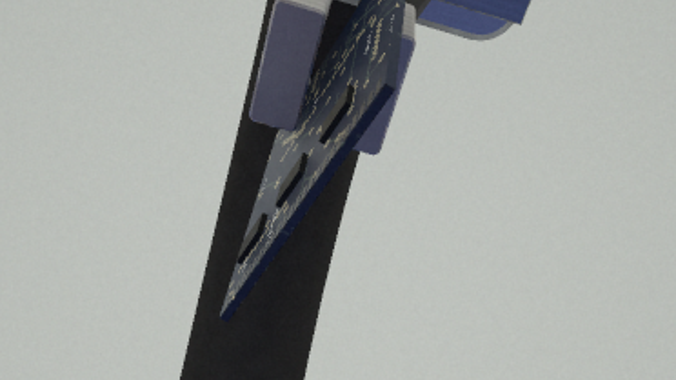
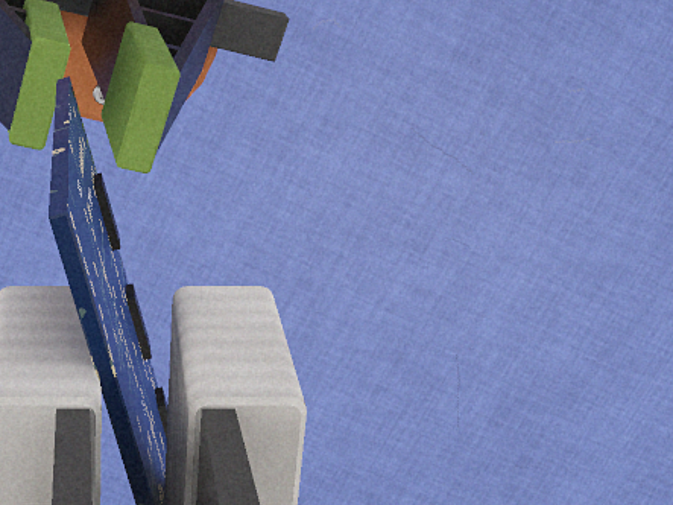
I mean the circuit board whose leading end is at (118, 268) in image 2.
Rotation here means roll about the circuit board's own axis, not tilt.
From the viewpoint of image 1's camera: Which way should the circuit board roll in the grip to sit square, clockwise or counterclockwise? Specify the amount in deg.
Counterclockwise, 16.1°
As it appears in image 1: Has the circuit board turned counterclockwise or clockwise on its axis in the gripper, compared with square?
Clockwise
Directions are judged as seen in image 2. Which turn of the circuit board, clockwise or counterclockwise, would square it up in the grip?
Clockwise
